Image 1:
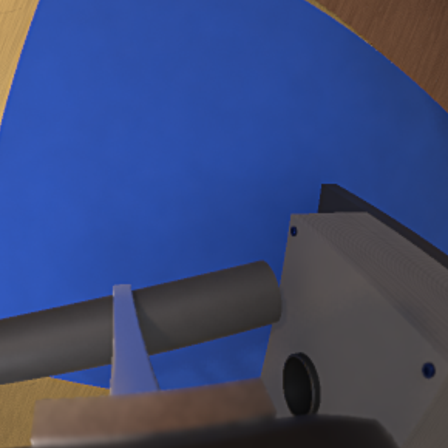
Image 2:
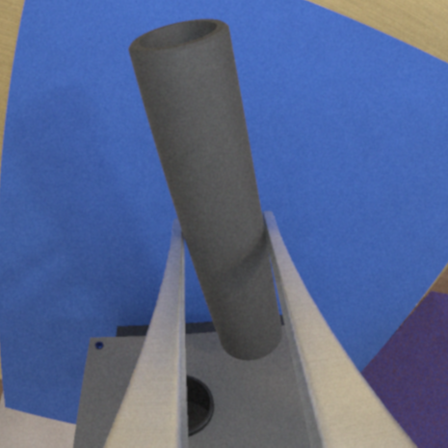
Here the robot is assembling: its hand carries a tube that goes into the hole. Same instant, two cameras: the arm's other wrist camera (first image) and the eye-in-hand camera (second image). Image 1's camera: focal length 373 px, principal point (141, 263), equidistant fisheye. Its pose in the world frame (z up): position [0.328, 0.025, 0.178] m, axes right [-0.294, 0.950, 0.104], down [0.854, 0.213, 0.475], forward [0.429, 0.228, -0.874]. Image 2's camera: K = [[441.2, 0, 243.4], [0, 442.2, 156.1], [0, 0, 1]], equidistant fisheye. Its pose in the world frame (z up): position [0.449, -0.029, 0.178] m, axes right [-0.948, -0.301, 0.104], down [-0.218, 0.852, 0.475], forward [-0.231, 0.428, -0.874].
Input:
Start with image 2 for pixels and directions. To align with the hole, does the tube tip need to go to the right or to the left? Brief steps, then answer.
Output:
Tip at (250, 334), hole at (176, 403)
Gap along the axis ≈ 9.4 mm
Pushed straight in, it lands at (251, 346)
Its miss has a component of 81.4 px to the right
Scale that way ≈ 2.33 px/mm
Offset = 81.4 / 2.33 = 34.9 mm
Answer: Left

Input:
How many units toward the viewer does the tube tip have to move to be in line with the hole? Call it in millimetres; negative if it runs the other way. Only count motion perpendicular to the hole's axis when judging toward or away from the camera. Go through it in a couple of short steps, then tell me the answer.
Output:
Image 2: tip at (250, 334), hole at (176, 403)
Image 1: tip at (267, 291), hole at (296, 387)
Let g be the gap along the axis, d the offset away from image 2's camera, and s the offset to the right in image 2
s ≈ 34.9 mm
In image 2 it looks 21.0 mm out along the axis: 0.51 g + 0.85 d - 0.15 s = 21.0
In image 1 it looks 4.4 mm out along the axis: 0.9 g + 0.29 d - 0.33 s = 4.4
Solving: g = 9.6 mm, d = 25.1 mm
Answer: 25.1

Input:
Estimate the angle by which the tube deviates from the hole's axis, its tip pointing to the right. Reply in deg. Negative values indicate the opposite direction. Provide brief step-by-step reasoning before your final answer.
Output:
Tip at (250, 334)
50 mm back along its center line: (230, 255)
If it were straight, that would be at (248, 248)
The difference has a component of 19.4 px to the left
At about 2.77 px/mm, that's 19.4 / 2.77 = 7.0 mm
Its back end leans asin(7.0 / 50) = 8° that way, so its tip points to the right
Answer: 8

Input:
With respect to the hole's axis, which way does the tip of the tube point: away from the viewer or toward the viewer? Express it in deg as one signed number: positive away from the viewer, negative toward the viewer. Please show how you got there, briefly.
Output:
Tip at (250, 334)
50 mm back along its center line: (230, 255)
If it were straight, that would be at (248, 248)
The difference has a component of 3.5 px toward the viewer
At about 1.83 px/mm, that's 3.5 / 1.83 = 1.9 mm
Its back end leans asin(1.9 / 50) = 2° that way, so its tip points away from the viewer
Answer: 2
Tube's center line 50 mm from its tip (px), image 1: (153, 320)
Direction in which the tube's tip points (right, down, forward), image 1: [0.97, -0.22, 0.05]
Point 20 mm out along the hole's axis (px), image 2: (169, 377)
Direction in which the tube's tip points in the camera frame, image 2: [0.16, 0.84, 0.53]
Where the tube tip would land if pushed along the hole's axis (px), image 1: (287, 289)
